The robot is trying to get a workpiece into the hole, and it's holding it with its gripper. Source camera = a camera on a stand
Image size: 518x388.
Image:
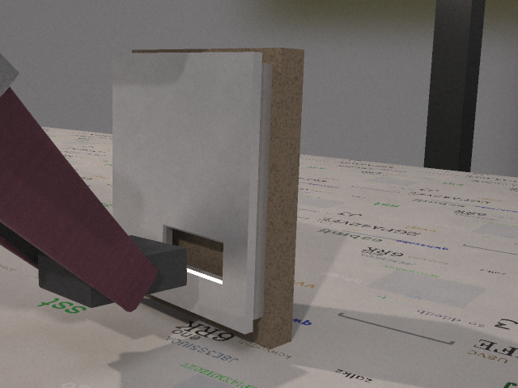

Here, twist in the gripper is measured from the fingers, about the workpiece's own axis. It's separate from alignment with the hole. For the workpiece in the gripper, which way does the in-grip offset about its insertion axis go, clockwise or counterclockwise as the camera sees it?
counterclockwise

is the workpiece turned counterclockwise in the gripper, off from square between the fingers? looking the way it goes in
yes

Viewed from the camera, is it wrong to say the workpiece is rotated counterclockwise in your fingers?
No

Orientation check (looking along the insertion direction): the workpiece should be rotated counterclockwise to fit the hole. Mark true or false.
False

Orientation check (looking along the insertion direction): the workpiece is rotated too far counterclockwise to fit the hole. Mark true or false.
True

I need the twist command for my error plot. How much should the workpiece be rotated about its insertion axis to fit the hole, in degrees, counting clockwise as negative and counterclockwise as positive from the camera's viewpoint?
-3°

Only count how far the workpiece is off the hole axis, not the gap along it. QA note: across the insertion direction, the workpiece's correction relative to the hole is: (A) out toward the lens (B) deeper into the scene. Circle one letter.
A
